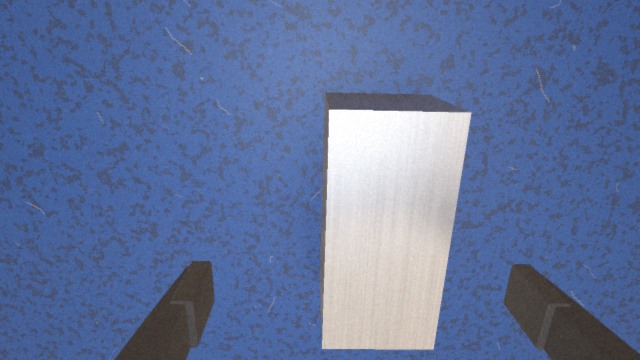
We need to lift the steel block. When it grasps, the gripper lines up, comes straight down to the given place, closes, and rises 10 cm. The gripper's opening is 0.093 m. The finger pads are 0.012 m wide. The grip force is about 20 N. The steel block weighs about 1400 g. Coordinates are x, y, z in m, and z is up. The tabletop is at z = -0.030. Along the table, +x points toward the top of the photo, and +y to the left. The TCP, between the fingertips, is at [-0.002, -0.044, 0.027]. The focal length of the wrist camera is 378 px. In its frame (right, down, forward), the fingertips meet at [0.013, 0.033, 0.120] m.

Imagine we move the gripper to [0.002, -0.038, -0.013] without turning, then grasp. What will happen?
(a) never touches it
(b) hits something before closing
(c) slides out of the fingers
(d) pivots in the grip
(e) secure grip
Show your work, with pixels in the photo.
Open fingertips: [221, 216] and [446, 219]
Their height above the table: 0.017 m
Way in: clear.
The fingers overlap it by 0.026 m from their tips.
Width at the pads: 0.043 m
Once gripped, the pads press on it head-on.
Weight: about 1400 g
Center of mass: [377, 217], 0.003 m horizontally from the middle of where it's gripped
The pads can hold that.
Answer: e
